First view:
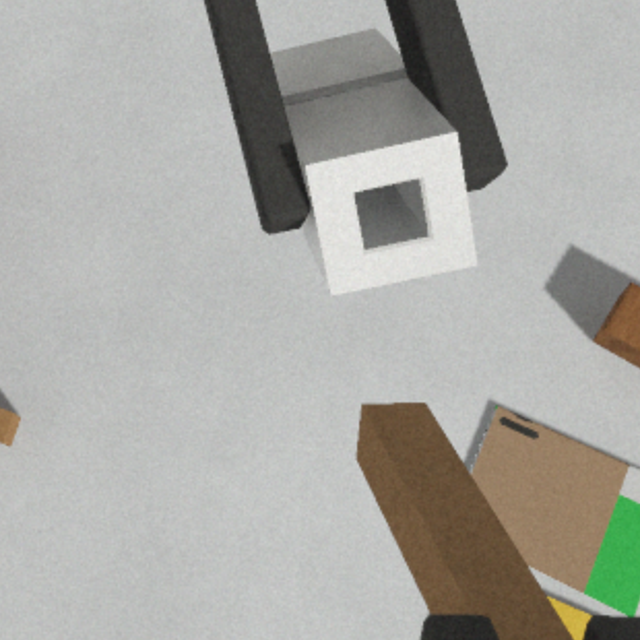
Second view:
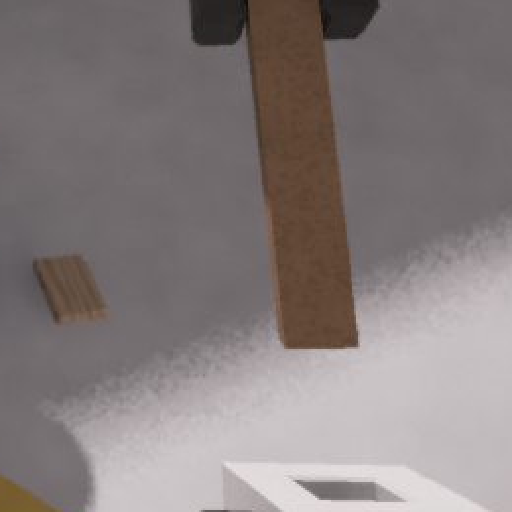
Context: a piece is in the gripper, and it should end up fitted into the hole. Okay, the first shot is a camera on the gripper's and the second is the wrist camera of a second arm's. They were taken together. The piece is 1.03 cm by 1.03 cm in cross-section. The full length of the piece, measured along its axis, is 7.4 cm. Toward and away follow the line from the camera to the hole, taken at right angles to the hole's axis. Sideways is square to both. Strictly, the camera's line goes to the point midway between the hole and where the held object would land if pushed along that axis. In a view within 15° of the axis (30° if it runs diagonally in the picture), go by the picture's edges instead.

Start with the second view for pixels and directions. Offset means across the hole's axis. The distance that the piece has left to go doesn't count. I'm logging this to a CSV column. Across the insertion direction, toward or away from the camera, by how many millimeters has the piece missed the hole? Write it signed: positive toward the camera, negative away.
-31
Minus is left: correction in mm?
3 mm
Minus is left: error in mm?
-3 mm
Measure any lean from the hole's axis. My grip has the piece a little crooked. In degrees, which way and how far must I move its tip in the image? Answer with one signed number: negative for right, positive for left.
3°
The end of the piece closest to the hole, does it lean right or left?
It leans right.
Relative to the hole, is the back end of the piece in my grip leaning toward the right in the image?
No
